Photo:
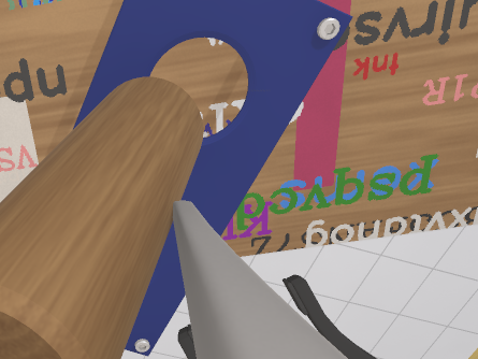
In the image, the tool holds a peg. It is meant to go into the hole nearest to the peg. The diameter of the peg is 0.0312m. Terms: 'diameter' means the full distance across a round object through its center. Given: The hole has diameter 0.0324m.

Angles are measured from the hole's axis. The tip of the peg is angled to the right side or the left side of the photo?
It is angled to the right side.
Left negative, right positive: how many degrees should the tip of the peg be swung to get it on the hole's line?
-20°
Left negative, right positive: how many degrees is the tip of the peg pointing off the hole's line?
20°
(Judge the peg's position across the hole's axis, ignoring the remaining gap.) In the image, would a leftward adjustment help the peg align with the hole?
No
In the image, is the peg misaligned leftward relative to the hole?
Yes
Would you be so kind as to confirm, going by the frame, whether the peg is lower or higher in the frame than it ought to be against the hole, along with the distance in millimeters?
Lower, 6.6 mm
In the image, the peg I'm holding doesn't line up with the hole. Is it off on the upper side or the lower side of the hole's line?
lower
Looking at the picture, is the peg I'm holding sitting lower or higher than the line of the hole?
lower
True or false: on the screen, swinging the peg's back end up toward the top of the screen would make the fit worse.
False
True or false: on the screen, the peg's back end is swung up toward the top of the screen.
False
